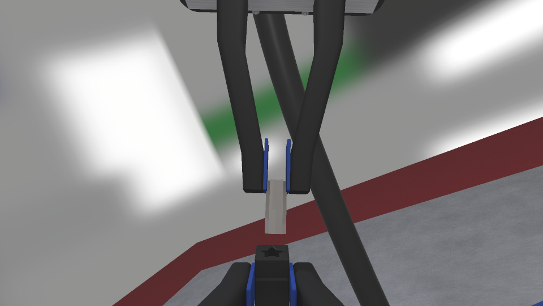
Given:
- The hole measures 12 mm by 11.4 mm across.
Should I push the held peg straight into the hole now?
Not yet. Tilt the held peg's rear end 20 degrees closer to the camera, pivoting on its tip. Move the held peg 1.5 mm left and 5.0 mm closer to the camera. Then push it straight in.
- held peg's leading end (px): (275, 233)
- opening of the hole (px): (272, 252)
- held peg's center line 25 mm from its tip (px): (276, 183)
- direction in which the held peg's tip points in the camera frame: [-0.02, 0.97, -0.25]
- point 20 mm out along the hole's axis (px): (272, 211)
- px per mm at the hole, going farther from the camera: 0.9
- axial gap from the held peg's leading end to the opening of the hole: 7.0 mm
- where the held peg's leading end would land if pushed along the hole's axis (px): (275, 247)
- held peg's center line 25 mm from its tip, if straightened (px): (275, 183)
